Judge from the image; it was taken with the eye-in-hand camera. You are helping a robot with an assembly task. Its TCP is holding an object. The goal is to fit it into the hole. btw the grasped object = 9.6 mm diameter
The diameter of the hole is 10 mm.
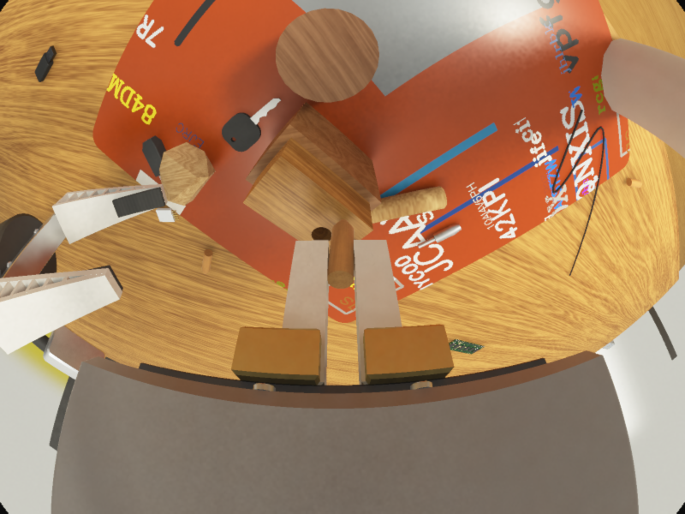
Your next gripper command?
Move the object 10 mm left and 10 mm away from the camera. Then push it straight in.
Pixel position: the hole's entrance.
(321, 235)
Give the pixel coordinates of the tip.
(343, 223)
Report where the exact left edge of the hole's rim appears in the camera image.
(311, 234)
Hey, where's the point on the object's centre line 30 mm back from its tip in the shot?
(340, 271)
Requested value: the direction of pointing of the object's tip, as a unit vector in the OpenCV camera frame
[0.03, -0.68, 0.73]
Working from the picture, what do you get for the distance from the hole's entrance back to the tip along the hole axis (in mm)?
3 mm
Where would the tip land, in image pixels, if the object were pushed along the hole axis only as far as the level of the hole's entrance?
(343, 219)
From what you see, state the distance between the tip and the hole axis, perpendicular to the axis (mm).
14 mm
